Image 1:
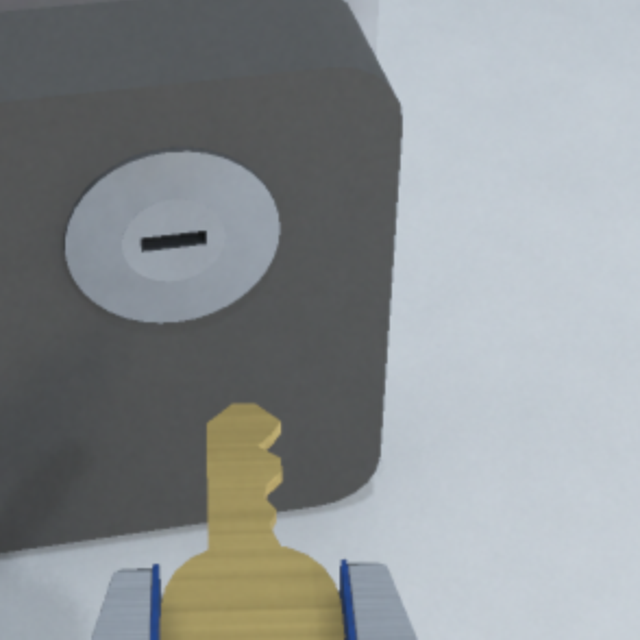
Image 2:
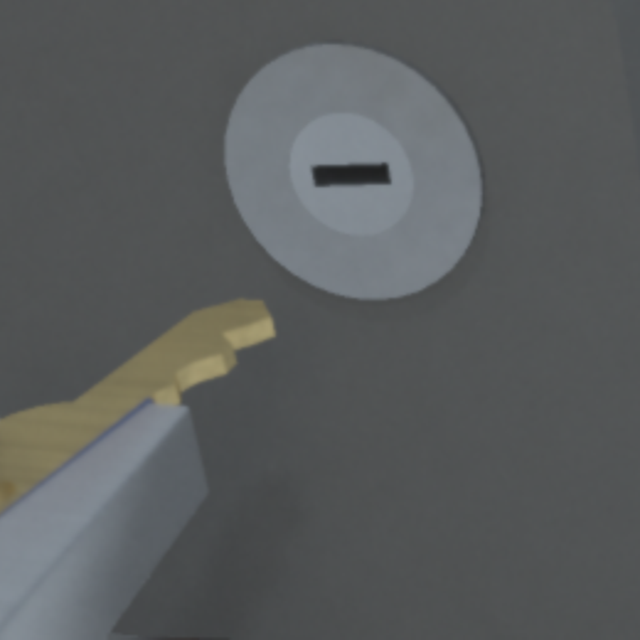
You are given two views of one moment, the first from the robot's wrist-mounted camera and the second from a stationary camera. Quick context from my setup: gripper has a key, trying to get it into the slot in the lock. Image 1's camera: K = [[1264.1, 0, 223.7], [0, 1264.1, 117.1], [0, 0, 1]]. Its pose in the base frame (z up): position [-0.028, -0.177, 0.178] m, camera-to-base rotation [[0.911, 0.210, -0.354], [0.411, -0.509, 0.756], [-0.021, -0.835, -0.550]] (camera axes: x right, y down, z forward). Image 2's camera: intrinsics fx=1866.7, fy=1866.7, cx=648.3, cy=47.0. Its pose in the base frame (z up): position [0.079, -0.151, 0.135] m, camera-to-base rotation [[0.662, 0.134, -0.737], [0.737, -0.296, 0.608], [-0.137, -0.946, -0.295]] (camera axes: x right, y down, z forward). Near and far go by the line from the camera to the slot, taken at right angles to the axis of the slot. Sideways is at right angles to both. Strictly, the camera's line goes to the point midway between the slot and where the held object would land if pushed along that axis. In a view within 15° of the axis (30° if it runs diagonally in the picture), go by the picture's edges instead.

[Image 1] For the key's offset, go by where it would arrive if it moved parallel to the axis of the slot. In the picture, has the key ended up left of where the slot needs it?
No
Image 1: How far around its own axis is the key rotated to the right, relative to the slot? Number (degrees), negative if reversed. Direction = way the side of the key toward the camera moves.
0
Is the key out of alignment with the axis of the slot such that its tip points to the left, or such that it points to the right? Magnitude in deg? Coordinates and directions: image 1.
right, 8°
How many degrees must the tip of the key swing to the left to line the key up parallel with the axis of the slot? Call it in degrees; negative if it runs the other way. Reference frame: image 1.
8
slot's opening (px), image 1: (173, 241)
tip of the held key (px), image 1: (243, 409)
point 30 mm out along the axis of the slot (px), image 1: (205, 393)
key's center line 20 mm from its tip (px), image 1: (248, 548)
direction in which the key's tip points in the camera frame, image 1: [-0.01, -0.55, 0.84]
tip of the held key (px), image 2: (252, 309)
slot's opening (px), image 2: (351, 174)
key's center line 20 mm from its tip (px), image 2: (118, 414)
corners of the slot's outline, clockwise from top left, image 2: (310, 165), (388, 162), (392, 184), (314, 186)
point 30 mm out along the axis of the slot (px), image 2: (228, 294)
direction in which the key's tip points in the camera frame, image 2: [0.39, -0.32, 0.86]
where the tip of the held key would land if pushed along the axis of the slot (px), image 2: (385, 174)
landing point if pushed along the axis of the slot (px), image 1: (202, 237)
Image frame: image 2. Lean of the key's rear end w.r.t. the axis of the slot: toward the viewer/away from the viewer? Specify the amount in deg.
away, 7°
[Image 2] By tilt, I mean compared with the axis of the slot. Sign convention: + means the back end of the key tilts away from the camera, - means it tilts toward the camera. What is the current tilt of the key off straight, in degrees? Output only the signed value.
+7
